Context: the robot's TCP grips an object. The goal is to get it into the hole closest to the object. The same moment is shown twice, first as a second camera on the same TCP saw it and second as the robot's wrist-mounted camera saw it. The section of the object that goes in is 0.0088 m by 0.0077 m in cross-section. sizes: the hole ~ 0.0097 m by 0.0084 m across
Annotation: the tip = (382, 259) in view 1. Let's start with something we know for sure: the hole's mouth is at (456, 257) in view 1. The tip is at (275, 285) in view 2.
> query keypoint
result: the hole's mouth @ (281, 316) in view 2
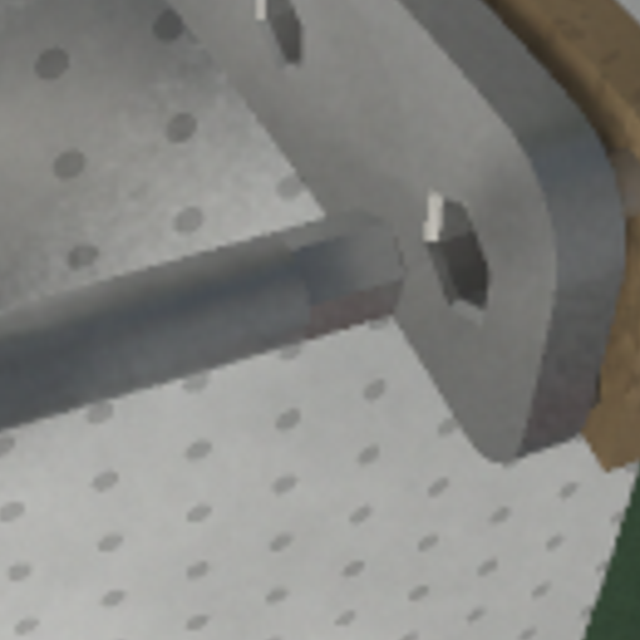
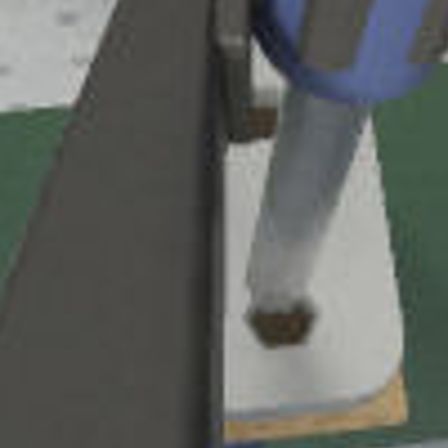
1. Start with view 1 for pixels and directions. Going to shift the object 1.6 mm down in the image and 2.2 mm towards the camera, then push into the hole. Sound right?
Not yet. Tilt the object's back end 6° away from the camera, pivoting on its tip. Turn it 6° counterclockwise, as seen from its back end. Then make that move, and guide it straight in.
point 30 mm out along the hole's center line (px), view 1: (132, 358)
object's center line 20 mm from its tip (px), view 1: (174, 320)
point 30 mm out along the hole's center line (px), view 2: (279, 237)
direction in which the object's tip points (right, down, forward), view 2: [-0.06, 0.50, 0.86]
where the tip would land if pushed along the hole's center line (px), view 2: (275, 299)
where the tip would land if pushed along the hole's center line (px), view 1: (440, 240)

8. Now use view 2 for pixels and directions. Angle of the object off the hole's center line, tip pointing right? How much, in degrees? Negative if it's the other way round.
-5

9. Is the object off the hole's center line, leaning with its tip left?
yes

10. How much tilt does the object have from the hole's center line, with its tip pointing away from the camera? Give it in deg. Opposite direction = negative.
+3

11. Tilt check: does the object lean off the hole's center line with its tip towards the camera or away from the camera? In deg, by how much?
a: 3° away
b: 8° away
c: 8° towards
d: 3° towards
a
